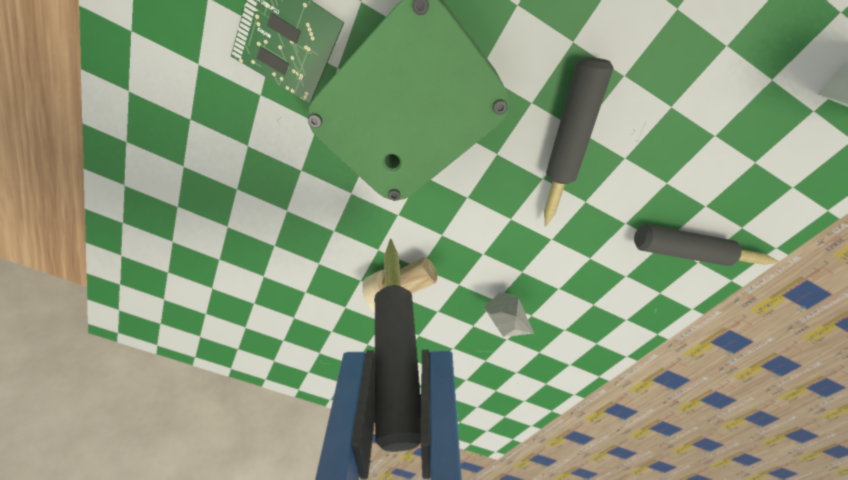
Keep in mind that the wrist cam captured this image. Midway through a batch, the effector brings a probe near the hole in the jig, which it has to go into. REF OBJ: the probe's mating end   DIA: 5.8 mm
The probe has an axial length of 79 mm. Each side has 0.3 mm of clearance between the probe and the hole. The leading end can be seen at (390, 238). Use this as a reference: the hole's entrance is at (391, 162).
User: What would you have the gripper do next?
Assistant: Swing the probe's rear end 11 deg left and 11 deg closer to the camera, pivoting on its leading end. Shift the probe 0.0067 m left and 0.0269 m closer to the camera. Then guide it straight in.
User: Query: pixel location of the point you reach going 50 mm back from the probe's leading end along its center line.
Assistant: (395, 351)
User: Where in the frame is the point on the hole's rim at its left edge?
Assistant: (384, 160)
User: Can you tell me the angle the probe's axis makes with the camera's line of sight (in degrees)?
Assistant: 49 deg
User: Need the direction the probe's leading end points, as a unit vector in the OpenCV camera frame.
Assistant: [-0.09, -0.75, 0.65]
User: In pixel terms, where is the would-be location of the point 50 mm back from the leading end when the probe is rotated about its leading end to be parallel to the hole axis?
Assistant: (371, 331)
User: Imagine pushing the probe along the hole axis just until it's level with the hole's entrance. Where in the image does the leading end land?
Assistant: (394, 219)
